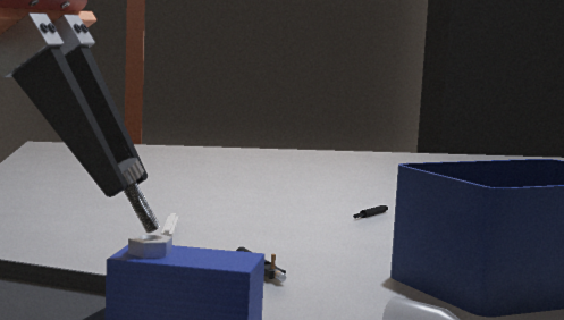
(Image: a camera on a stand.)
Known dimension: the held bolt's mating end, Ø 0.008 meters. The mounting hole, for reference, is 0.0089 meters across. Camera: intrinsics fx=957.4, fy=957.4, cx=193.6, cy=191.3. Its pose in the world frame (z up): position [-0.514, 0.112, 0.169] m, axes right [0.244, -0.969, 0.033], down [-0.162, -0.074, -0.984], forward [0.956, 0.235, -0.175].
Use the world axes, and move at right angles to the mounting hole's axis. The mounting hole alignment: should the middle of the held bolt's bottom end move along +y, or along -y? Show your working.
Move right ≈ -1.4 mm, along [0.28, -0.96, 0.00]
Move to the far side ≈ 0.5 mm, along [0.96, 0.28, 0.00]
y: -1.4 × -0.96 + 0.5 × 0.28 = 1.5 mm
Answer: +y

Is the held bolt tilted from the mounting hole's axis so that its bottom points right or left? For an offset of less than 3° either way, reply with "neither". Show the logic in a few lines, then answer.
Bottom at (153, 229)
30 mm back along its center line: (124, 177)
If it were straight, that would be at (155, 168)
The difference has a component of 30.0 px left
At about 2.08 px/mm, that's 30.0 / 2.08 = 14.4 mm
Its top leans asin(14.4 / 30) = 29° that way, so its bottom points right
Answer: Right

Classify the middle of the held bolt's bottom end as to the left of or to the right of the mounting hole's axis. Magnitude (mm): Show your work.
Bottom at (153, 229), mounting hole at (150, 237)
Gap along the axis ≈ 4.4 mm
Pushed straight in, it lands at (153, 237)
Its miss has a component of 2.8 px right
Scale that way ≈ 2.04 px/mm
Offset = 2.8 / 2.04 = 1.4 mm
Answer: 1.4 mm right

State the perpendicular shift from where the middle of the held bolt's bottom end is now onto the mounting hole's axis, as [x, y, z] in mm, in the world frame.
[0.1, 1.4, 0.0]

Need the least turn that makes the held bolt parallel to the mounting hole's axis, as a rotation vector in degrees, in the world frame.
[25, 16, 0]

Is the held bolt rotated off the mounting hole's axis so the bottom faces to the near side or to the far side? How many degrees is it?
9° to the far side

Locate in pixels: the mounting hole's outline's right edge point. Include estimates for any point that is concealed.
(159, 237)
